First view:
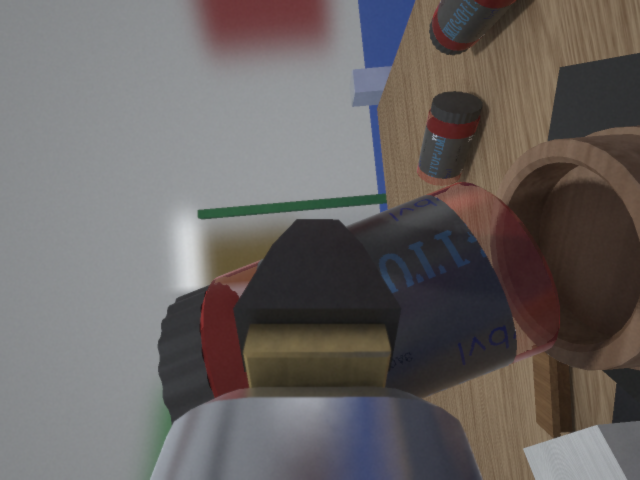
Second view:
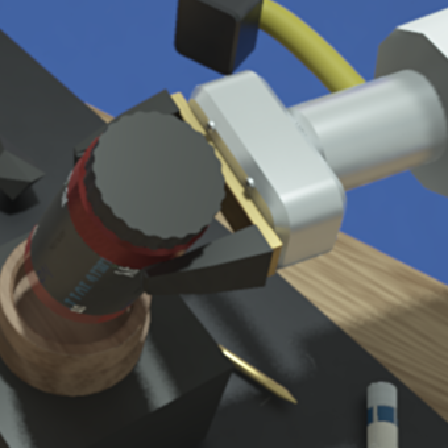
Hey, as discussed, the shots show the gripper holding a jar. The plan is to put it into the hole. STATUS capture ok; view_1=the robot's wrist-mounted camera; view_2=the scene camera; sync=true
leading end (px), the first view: (493, 262)
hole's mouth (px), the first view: (547, 252)
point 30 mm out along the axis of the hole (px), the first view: (458, 260)
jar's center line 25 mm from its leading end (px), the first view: (422, 290)
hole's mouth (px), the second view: (74, 289)
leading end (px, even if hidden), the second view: (82, 266)
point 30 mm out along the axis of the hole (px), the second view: (79, 254)
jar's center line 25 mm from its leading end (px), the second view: (99, 246)
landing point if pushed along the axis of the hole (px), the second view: (79, 288)
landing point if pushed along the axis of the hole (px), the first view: (552, 256)

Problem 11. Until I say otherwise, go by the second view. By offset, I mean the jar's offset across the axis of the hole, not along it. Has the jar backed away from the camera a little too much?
Yes

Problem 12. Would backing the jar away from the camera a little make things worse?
Yes

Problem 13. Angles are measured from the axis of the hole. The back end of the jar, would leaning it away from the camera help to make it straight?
Yes

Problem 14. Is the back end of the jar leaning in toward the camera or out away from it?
toward

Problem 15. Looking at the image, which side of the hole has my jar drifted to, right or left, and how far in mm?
Right, 2.0 mm

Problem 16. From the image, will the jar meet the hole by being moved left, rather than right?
Yes

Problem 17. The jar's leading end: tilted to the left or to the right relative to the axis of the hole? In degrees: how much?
13.8 degrees left
